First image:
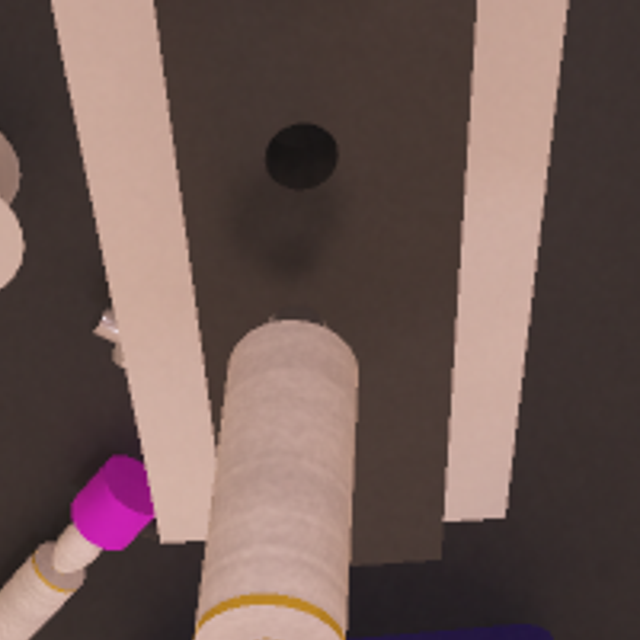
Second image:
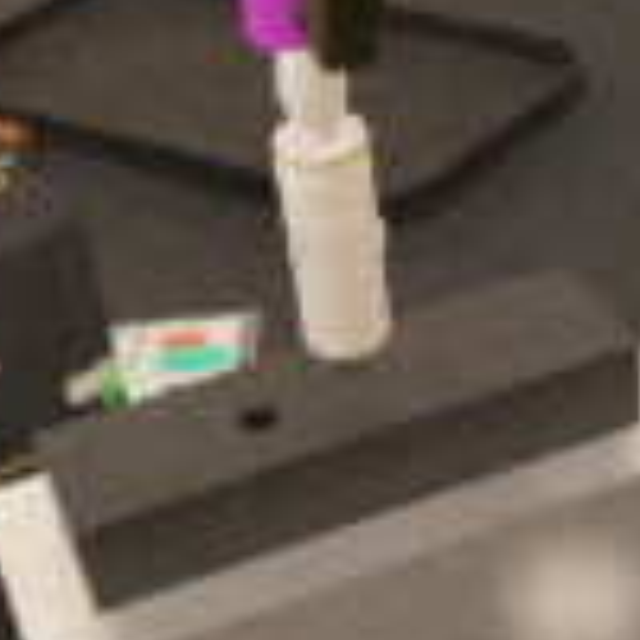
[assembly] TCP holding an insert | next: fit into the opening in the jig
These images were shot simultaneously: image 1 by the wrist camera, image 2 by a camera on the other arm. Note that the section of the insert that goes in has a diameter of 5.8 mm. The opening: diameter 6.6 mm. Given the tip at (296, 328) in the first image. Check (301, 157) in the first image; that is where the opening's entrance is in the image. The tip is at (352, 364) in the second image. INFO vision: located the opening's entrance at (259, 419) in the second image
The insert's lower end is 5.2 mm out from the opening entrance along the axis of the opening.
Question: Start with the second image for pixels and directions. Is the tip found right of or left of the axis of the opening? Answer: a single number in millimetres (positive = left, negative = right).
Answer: -15
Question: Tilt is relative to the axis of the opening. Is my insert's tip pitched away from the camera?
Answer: Yes.
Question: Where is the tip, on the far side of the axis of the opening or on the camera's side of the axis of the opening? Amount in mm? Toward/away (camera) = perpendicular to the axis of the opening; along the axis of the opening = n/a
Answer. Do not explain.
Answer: far side, 2 mm
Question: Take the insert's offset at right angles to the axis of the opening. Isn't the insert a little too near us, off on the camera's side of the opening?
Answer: No
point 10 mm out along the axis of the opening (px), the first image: (307, 228)
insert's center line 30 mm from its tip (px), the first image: (276, 560)
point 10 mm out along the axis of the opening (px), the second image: (249, 363)
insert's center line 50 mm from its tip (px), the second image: (310, 71)
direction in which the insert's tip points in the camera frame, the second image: [0.04, 0.66, 0.75]
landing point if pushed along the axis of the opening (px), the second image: (356, 393)
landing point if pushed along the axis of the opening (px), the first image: (294, 292)
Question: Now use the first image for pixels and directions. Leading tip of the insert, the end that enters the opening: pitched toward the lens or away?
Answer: Away
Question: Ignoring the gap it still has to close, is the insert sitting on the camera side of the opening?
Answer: No
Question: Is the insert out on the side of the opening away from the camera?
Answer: Yes
